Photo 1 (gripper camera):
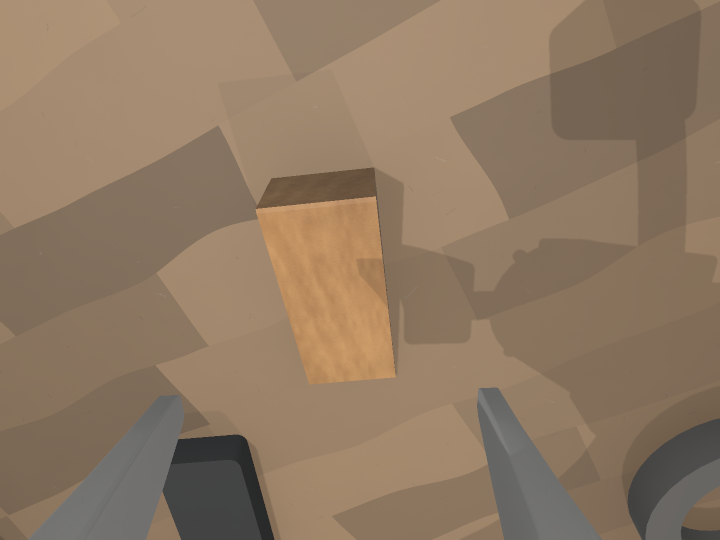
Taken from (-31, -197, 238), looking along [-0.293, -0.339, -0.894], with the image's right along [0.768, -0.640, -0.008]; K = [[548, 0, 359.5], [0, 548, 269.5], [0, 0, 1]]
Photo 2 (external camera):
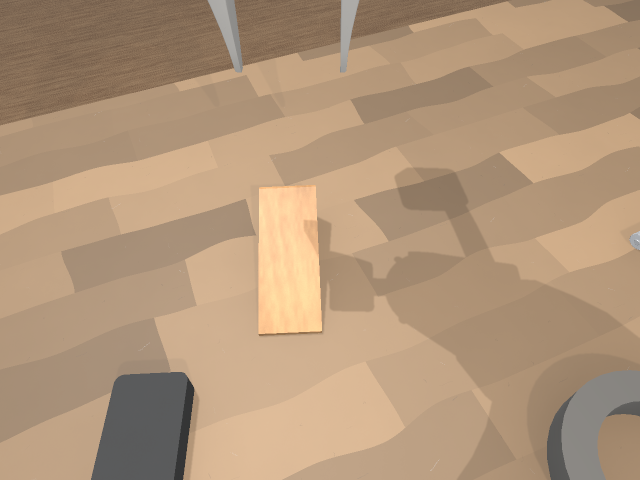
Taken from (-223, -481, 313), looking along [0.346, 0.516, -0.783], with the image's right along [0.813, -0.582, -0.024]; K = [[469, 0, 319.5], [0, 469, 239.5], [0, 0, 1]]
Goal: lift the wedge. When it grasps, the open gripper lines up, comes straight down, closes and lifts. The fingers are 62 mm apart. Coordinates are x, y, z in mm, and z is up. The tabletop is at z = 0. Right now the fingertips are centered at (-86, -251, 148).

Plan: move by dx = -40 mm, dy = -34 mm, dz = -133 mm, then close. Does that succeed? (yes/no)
yes

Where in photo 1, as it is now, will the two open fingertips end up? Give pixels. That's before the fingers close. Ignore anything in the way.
(263, 302) and (395, 299)

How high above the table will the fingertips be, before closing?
15 mm
